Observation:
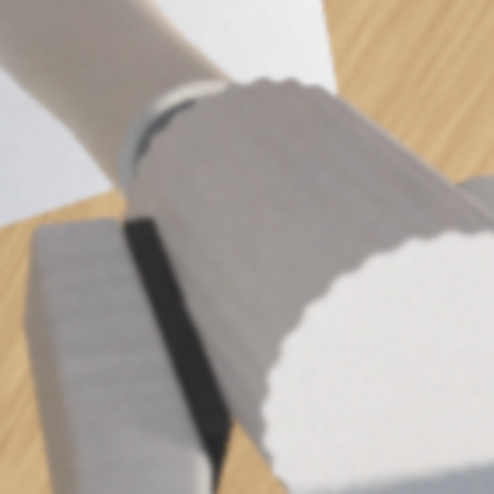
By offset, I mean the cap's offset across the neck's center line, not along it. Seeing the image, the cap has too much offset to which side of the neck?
The right
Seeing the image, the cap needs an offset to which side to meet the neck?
The left
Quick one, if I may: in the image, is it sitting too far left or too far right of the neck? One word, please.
right
